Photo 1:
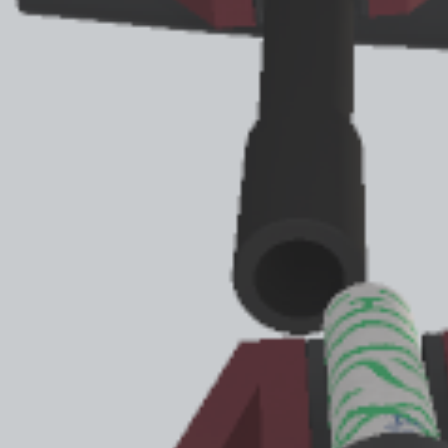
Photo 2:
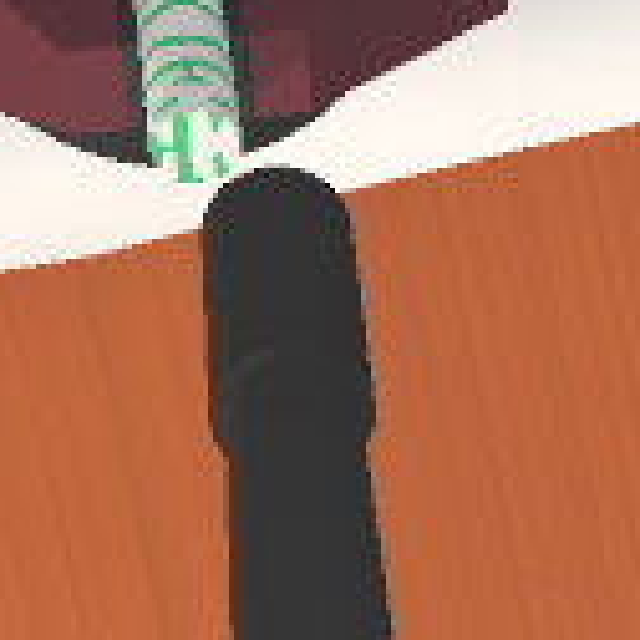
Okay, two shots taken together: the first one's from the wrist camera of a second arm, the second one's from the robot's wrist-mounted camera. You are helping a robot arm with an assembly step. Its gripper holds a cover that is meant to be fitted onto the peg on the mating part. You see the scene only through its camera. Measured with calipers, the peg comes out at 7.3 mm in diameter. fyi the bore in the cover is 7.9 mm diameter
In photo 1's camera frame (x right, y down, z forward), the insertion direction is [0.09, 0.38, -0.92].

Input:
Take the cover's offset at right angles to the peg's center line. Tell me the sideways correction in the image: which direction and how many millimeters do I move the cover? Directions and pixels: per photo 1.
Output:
Right, 5 mm

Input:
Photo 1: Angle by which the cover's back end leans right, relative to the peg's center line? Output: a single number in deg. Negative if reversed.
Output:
+3.0

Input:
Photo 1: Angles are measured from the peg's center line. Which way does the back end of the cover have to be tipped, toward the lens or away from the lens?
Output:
Away from the lens

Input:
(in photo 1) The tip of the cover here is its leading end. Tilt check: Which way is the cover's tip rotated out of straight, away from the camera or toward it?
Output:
The tip is rotated 10.6° away from the camera.

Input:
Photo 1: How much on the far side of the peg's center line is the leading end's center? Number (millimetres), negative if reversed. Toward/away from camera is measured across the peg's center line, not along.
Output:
-1
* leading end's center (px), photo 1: (299, 279)
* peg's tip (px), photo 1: (368, 325)
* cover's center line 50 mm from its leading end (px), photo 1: (307, 53)
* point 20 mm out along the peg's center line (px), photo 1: (356, 247)
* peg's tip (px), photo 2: (196, 147)
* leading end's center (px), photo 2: (276, 232)
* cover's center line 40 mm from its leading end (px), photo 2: (304, 555)
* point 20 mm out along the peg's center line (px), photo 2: (218, 322)
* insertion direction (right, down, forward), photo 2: [-0.14, -0.82, 0.55]
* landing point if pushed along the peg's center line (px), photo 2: (262, 137)
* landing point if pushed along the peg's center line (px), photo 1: (301, 325)
